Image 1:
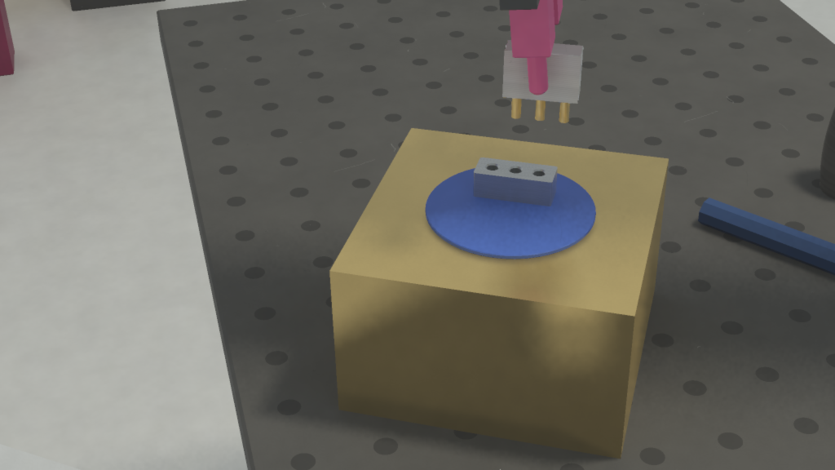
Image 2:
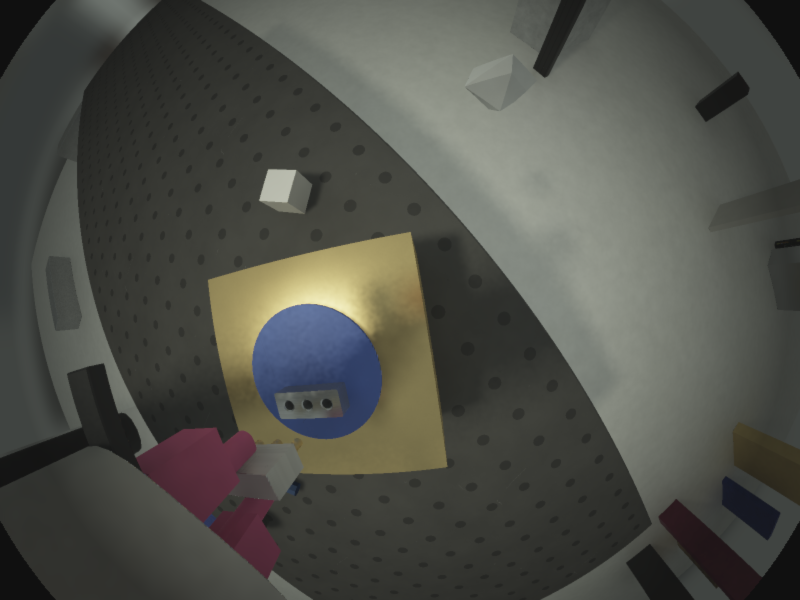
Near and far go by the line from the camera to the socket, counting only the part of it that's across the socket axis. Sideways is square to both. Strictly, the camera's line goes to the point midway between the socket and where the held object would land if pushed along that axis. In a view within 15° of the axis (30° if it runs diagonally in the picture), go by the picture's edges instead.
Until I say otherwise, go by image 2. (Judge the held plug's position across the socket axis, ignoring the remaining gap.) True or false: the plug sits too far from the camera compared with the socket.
True
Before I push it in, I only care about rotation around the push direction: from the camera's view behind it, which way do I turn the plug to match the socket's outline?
Clockwise
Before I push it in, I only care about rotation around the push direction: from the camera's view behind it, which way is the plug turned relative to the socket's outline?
Counterclockwise
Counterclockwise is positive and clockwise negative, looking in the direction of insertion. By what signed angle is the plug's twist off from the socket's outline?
+4°
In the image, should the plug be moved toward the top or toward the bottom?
Top
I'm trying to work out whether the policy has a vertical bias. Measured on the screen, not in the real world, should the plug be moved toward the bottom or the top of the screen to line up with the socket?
Top
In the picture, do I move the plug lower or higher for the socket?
Move it higher in the picture.
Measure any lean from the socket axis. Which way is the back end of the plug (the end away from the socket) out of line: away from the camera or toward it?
Away from the camera
